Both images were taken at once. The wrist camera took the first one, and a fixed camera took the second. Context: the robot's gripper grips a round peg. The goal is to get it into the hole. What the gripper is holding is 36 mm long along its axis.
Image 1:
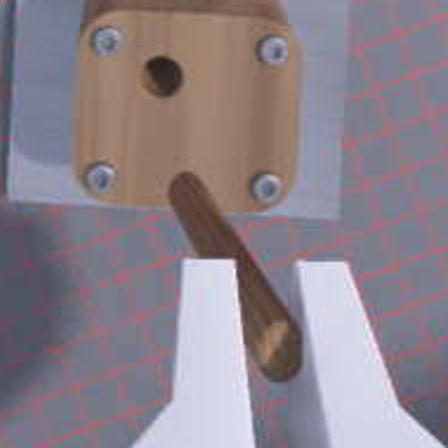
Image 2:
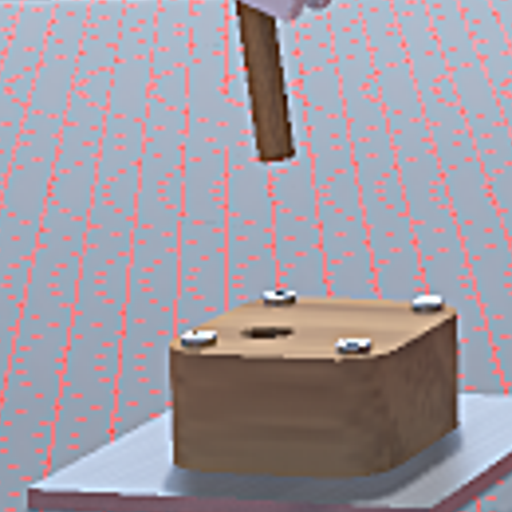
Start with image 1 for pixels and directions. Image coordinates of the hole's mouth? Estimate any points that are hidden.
(161, 78)

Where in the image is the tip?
(185, 191)

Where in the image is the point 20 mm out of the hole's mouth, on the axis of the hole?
(167, 148)

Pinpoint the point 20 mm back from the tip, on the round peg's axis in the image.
(230, 267)

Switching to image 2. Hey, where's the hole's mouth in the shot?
(267, 332)

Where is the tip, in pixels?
(277, 160)

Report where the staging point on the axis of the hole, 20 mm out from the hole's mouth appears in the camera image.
(263, 208)

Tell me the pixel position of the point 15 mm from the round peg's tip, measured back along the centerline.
(263, 66)

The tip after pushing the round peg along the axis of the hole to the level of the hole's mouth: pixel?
(282, 329)

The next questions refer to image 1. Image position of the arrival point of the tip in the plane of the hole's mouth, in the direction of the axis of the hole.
(173, 87)

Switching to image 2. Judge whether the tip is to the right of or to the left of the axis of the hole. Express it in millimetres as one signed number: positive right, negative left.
+2.3

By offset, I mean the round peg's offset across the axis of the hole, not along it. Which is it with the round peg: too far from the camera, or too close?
Too far from the camera, 1.6 mm.

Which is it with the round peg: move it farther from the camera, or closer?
Move it closer to the camera, 1.6 mm.

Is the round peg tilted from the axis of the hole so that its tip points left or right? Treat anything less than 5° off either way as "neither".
right

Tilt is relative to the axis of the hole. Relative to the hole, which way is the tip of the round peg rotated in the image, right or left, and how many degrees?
Right, 6 degrees

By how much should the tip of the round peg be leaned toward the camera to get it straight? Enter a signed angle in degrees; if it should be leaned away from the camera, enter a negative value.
-15°

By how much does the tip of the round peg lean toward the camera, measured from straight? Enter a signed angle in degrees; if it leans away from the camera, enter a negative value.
15°

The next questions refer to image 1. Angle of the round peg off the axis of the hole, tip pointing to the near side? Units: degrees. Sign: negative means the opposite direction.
-10

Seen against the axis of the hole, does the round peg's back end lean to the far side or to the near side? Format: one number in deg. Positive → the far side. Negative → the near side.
-10
